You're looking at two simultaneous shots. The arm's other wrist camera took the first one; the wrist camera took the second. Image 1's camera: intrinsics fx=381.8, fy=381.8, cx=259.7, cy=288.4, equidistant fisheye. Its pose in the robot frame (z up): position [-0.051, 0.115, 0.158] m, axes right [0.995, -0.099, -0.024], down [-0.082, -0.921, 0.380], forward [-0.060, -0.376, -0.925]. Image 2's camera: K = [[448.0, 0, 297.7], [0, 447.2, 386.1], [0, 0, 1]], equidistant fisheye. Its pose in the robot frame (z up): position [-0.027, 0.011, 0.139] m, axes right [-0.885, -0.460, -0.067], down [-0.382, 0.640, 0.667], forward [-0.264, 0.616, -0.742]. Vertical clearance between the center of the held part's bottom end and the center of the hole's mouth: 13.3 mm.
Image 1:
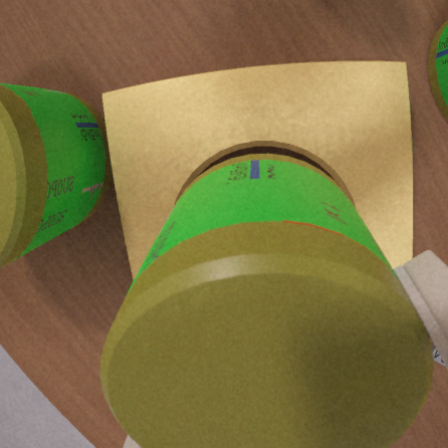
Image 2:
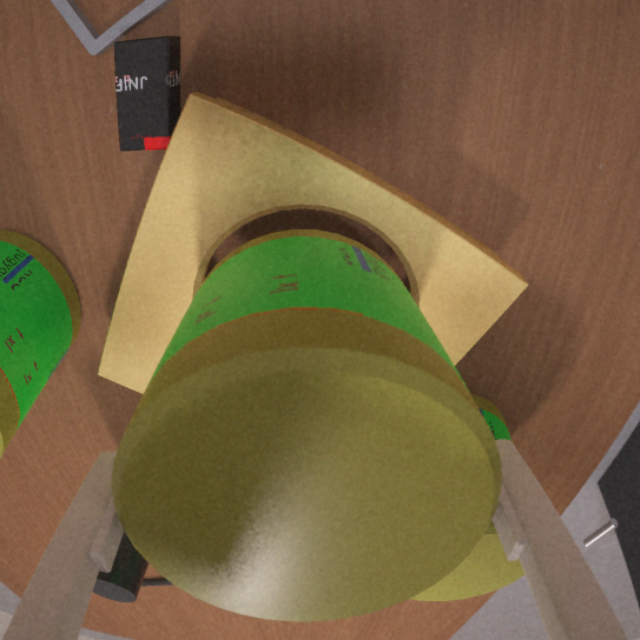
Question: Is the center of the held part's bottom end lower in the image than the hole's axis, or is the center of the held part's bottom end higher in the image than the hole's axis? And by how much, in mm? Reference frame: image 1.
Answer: Higher, 0.1 mm
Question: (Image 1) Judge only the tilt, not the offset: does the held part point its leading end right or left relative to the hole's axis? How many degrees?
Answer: Left, 1.7 degrees
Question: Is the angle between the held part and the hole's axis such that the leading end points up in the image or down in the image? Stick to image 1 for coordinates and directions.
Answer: Up
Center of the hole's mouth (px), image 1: (264, 237)
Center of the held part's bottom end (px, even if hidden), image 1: (263, 247)
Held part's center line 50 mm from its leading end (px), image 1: (266, 348)
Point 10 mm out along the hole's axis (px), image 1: (263, 245)
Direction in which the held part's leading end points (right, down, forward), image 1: [-0.01, -0.54, 0.84]
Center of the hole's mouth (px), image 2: (305, 313)
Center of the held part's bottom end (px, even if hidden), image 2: (302, 339)
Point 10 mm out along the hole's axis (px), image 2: (303, 332)
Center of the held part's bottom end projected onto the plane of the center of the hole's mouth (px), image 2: (305, 314)
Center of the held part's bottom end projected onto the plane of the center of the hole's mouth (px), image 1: (264, 237)
